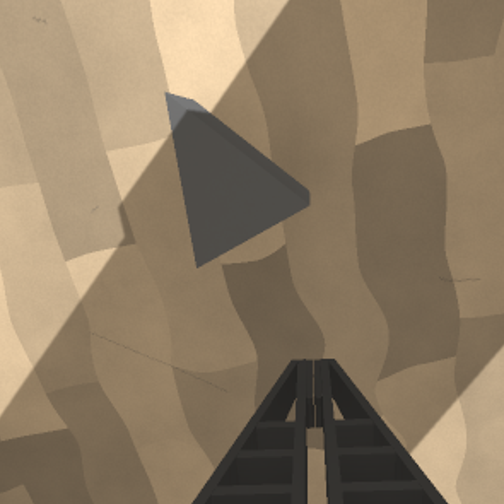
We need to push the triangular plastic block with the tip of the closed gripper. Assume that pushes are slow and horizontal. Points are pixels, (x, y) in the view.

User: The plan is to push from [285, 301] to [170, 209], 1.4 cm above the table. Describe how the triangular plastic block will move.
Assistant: It slides, and turns clockwise by about 50° (seen from above).
